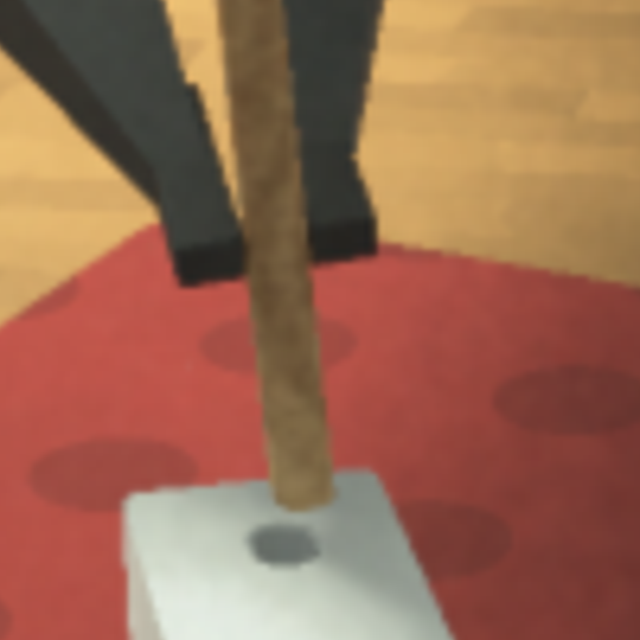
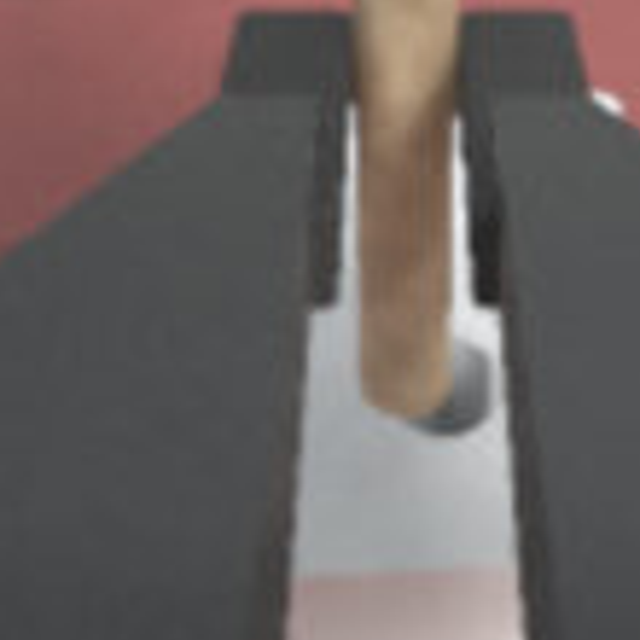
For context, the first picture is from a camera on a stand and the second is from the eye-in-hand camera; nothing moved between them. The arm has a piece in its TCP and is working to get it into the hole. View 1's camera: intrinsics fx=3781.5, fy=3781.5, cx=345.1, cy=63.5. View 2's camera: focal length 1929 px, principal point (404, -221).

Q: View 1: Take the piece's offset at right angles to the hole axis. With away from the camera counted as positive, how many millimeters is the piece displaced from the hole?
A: 3.6 mm

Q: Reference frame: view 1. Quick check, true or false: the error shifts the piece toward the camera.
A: False

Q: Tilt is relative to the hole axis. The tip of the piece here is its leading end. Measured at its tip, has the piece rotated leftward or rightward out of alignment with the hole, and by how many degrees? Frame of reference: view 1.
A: Rightward, 4°

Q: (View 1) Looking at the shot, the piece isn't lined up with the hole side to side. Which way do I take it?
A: Left

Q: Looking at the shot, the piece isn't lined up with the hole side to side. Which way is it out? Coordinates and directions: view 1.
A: Right

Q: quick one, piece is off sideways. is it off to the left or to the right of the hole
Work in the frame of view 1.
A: to the right
